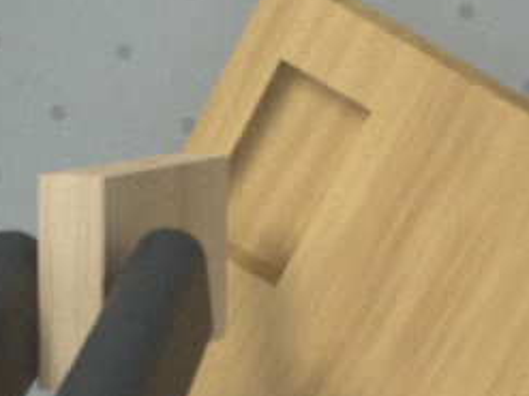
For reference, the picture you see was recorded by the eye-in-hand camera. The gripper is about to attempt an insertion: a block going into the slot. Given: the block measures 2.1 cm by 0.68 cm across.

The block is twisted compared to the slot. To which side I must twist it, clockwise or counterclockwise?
Clockwise
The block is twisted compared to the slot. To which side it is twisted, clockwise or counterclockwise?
Counterclockwise
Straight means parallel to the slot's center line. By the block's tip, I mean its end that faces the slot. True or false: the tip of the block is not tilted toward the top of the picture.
True
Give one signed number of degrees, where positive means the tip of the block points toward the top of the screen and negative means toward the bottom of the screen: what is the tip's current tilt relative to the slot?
-8.0
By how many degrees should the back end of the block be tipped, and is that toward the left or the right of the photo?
4.6°, toward the right.
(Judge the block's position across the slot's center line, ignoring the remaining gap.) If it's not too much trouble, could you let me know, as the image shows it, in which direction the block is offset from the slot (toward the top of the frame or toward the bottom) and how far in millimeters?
Toward the bottom of the frame, 3.1 mm
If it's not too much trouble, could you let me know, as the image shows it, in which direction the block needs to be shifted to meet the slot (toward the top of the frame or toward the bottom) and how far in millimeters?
Toward the top of the frame, 3.1 mm
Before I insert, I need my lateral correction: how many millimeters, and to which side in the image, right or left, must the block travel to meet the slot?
2.7 mm, right
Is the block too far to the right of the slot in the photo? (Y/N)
N
